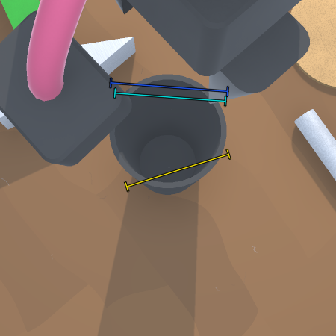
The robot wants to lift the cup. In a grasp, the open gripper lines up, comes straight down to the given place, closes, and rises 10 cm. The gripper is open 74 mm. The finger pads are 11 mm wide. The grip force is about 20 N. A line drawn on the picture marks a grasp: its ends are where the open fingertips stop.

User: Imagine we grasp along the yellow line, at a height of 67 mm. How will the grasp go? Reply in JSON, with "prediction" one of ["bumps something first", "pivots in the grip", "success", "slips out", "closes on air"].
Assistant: {"prediction": "success"}
